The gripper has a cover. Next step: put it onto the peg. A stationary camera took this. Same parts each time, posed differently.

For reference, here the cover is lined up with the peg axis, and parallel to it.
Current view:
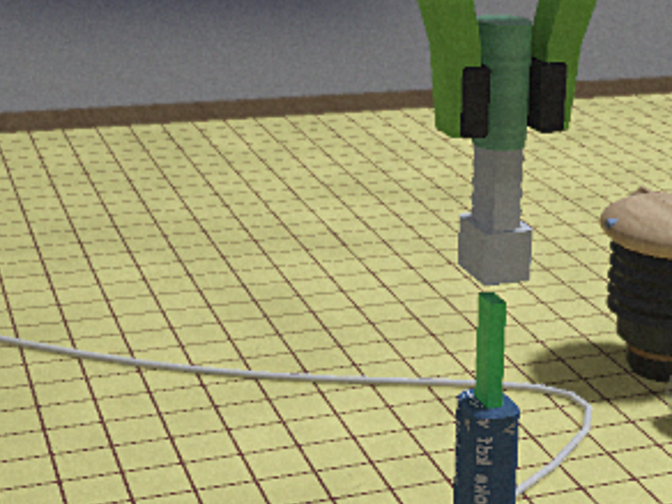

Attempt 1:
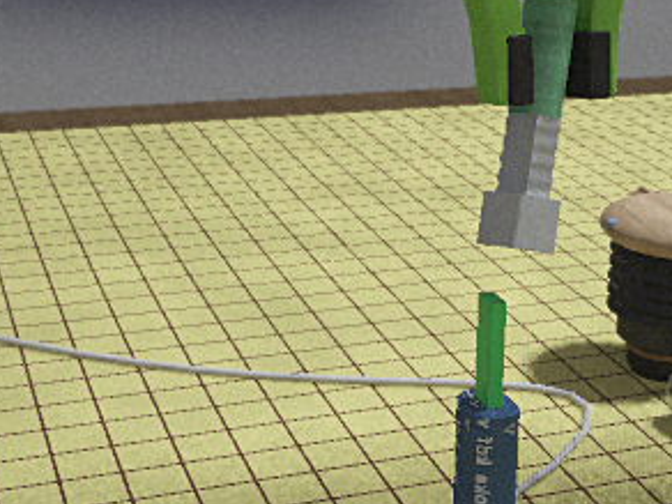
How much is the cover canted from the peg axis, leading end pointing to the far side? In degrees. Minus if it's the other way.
-19
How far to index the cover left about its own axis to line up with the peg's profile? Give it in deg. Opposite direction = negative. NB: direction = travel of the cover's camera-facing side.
7
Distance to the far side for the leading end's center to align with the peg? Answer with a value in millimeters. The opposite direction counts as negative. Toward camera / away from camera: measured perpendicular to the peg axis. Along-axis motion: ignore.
-2
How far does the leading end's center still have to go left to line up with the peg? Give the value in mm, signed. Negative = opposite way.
4
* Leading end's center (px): (514, 248)
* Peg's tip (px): (492, 297)
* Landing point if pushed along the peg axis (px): (512, 295)
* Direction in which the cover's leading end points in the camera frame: [-0.15, 0.99, -0.04]

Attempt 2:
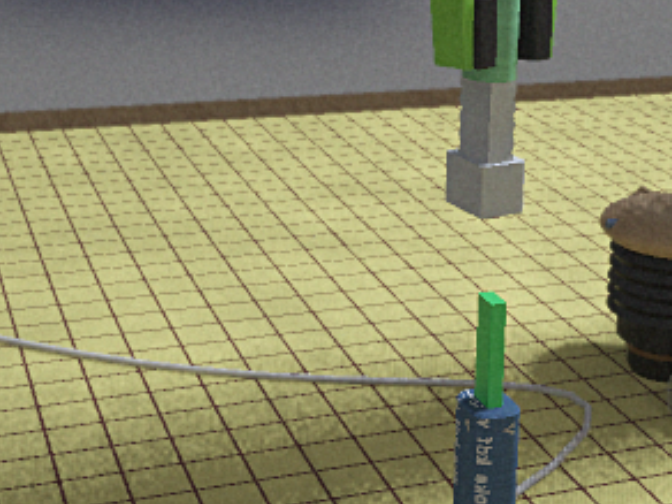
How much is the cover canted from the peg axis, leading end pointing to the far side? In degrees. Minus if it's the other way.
0
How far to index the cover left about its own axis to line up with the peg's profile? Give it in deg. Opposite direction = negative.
9
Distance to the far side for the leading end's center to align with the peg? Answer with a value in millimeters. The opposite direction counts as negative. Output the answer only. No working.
-5
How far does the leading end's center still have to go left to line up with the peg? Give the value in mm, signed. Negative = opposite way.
-3
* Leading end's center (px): (483, 207)
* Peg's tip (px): (492, 297)
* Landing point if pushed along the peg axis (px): (480, 289)
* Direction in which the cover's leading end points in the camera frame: [-0.04, 0.96, 0.28]

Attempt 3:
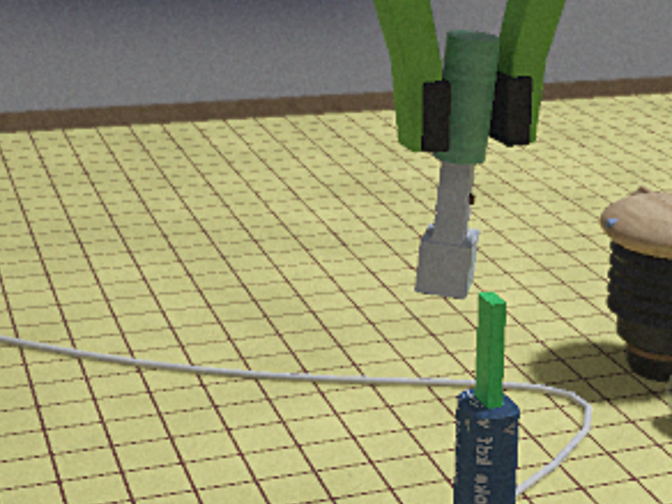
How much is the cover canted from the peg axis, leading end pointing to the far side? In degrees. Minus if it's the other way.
-2
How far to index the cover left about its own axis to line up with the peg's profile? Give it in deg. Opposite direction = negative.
-30
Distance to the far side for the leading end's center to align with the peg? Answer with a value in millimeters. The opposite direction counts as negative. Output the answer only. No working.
-1
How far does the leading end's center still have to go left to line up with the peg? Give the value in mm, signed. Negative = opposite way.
-11
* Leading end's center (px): (444, 286)
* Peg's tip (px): (492, 297)
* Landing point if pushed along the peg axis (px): (444, 295)
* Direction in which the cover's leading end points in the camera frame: [-0.12, 0.96, 0.24]

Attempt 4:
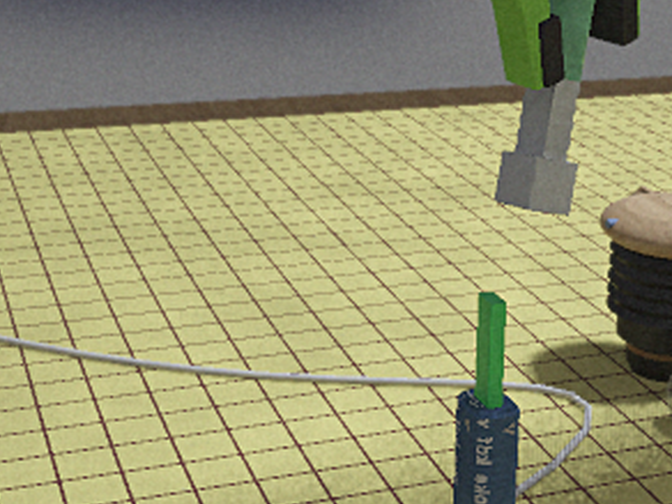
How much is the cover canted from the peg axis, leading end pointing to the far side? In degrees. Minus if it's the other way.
-14
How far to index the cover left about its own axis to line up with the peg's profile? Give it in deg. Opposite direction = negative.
6
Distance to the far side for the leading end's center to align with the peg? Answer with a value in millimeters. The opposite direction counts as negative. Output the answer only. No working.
-9
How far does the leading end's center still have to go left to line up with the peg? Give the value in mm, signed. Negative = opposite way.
8
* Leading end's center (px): (531, 208)
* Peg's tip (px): (492, 297)
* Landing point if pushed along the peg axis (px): (527, 285)
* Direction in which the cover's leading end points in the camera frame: [-0.17, 0.98, 0.05]
